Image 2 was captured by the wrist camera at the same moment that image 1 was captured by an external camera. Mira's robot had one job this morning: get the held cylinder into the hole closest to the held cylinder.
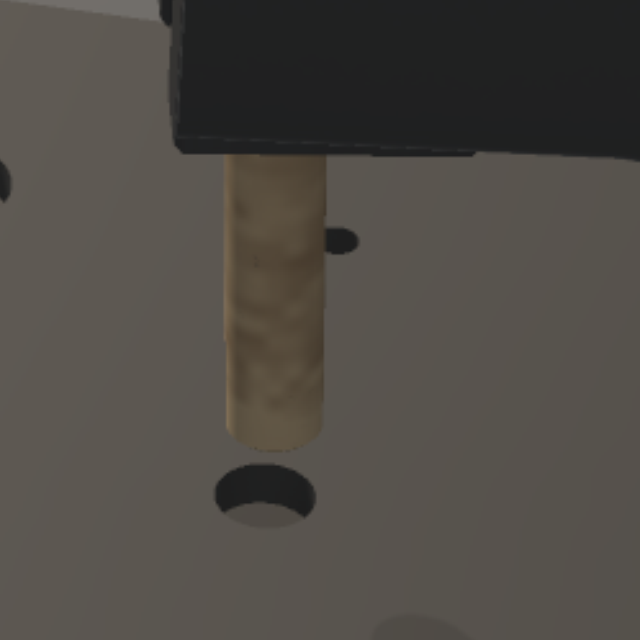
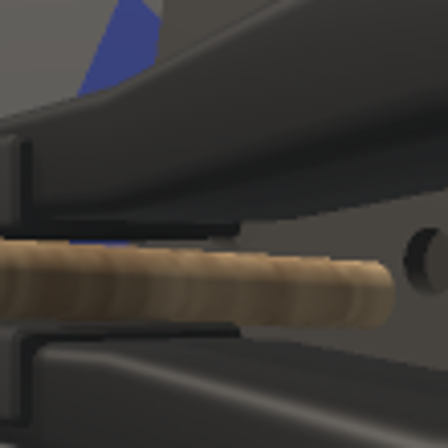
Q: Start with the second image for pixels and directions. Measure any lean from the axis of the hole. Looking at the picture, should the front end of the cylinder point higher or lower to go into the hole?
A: higher
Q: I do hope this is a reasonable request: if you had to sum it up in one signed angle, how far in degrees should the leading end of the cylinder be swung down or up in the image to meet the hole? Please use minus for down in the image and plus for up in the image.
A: +2°
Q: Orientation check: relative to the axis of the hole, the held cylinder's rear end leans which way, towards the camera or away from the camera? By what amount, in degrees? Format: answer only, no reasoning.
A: Away, 2°
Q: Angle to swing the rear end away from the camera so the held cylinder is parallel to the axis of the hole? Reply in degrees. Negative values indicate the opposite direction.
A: -2
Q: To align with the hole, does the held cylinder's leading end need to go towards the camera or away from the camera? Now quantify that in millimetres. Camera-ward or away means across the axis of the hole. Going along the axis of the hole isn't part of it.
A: 0 mm
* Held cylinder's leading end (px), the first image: [274, 426]
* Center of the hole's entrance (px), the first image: [265, 495]
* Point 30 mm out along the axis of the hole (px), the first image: [288, 119]
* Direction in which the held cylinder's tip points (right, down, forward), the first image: [-0.02, 0.78, 0.62]
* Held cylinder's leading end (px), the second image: [373, 295]
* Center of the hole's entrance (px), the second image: [429, 262]
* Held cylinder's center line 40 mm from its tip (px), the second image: [17, 279]
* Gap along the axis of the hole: 8 mm
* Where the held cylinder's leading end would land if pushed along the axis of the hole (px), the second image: [429, 295]
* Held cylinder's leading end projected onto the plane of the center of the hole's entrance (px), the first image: [268, 526]
